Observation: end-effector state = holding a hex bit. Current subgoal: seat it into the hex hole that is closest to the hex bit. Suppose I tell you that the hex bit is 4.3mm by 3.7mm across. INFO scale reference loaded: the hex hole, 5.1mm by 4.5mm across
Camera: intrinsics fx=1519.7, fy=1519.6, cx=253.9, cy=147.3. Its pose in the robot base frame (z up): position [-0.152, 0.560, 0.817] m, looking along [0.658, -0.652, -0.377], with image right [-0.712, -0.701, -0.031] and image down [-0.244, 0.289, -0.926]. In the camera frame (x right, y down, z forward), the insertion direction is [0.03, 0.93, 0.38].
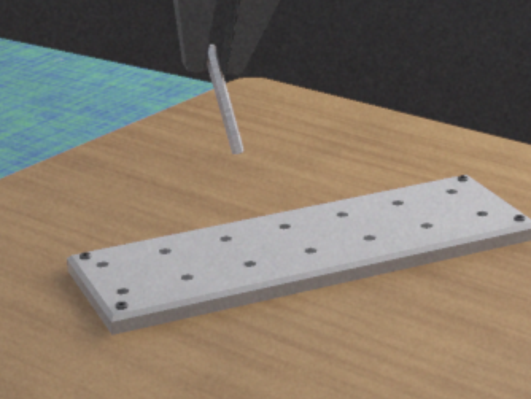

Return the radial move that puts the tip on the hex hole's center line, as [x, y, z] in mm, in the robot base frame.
[-0.9, -2.5, 0.0]
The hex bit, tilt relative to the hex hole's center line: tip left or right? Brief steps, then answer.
Tip at [238, 152]
30 mm back along its center line: [215, 71]
If it were straight, that would be at [234, 69]
The difference has a component of 19.6 px left
At about 3.0 px/mm, that's 19.6 / 3.0 = 6.5 mm
Its tail end leans asin(6.5 / 30) = 13° that way, so its tip points right
=> right
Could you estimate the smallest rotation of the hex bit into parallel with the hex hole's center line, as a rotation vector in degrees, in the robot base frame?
[8, -9, 0]
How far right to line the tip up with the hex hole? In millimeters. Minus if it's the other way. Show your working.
Tip at [238, 152], hex hole at [249, 263]
Gap along the axis ≈ 42.9 mm
Pushed straight in, it lands at [242, 265]
Its miss has a component of 7.0 px left
Scale that way ≈ 2.85 px/mm
Offset = 7.0 / 2.85 = 2.5 mm
=> 2.5
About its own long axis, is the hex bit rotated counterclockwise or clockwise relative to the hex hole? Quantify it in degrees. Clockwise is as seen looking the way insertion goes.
Unclear from this view: probably between 45° clockwise and 14° counterclockwise. I'd look again from closer, or from another side.
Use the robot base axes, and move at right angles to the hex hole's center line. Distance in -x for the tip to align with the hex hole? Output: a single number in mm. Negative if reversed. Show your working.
Move right ≈ 2.5 mm, along [-0.70, -0.72, 0.00]
Move away from the camera ≈ 1.1 mm, along [0.72, -0.70, 0.00]
x: 2.5 × -0.7 + 1.1 × 0.72 = -1.0 mm
=> 1.0
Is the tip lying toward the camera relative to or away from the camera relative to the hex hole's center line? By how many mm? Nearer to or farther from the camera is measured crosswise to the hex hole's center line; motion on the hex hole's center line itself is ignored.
toward, 1.1 mm
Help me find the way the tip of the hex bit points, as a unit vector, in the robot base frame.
[-0.16, -0.15, -0.98]
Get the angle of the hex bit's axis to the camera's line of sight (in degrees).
69°
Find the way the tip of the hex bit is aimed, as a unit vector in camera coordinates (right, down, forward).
[0.25, 0.90, 0.36]
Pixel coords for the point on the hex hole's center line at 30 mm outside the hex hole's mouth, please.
[246, 185]
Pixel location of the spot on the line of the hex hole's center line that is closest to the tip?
[245, 150]
